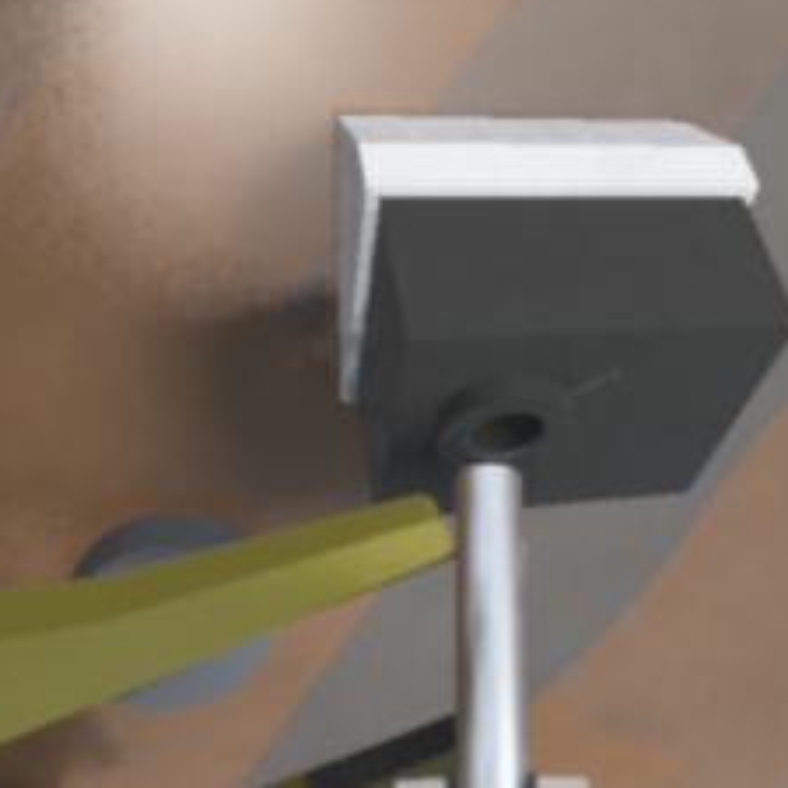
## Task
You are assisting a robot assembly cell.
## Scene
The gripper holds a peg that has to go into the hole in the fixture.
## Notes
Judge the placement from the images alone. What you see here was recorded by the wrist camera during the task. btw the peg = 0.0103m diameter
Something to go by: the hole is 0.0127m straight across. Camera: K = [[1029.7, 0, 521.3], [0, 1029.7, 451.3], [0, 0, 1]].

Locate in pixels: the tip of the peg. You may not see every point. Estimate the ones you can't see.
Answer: [488, 469]

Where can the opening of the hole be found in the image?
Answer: [506, 437]

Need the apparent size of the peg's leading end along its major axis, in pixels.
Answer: 46

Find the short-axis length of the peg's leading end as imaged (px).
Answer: 19

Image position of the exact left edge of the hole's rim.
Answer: [469, 446]

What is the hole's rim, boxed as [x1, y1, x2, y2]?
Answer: [469, 415, 543, 457]

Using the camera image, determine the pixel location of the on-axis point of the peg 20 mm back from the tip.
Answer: [489, 591]

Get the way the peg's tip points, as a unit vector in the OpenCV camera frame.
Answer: [-0.02, -0.90, 0.43]

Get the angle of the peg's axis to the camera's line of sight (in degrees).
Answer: 66

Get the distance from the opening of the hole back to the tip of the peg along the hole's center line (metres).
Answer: 0.009

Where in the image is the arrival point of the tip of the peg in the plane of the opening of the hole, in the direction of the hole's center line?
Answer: [478, 424]

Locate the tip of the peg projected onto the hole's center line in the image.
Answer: [517, 481]

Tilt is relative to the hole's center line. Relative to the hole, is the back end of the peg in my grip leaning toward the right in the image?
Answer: No

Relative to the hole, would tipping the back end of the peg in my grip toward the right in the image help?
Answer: Yes

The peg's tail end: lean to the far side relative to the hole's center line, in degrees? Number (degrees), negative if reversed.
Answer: +4

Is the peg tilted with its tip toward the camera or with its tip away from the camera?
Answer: It's tilted 4° with its tip toward the camera.

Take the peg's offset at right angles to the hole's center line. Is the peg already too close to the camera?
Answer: Yes

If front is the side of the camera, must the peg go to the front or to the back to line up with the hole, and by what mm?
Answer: To the back, 6 mm.
